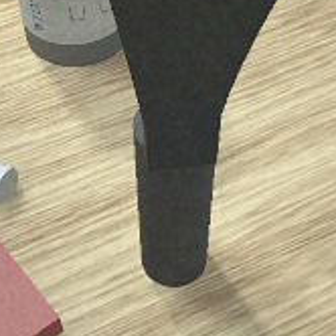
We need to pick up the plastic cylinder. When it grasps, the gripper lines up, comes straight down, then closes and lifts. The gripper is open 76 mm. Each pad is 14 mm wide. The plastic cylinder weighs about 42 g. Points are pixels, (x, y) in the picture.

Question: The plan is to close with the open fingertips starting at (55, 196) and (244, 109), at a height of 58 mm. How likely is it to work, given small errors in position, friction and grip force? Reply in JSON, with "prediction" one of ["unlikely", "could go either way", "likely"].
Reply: {"prediction": "could go either way"}
